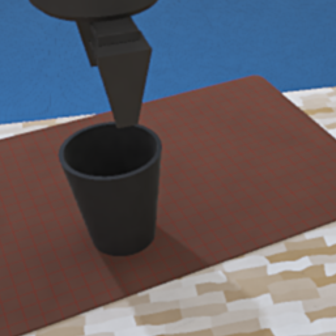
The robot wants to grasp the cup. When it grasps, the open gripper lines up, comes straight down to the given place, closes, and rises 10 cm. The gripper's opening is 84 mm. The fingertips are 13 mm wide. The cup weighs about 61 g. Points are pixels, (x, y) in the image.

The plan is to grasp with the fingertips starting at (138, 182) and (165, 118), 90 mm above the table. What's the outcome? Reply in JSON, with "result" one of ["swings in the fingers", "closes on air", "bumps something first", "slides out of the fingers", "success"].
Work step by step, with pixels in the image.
Way in: clear.
Between the pads: nothing. They close 3 mm short of it.
Answer: {"result": "closes on air"}
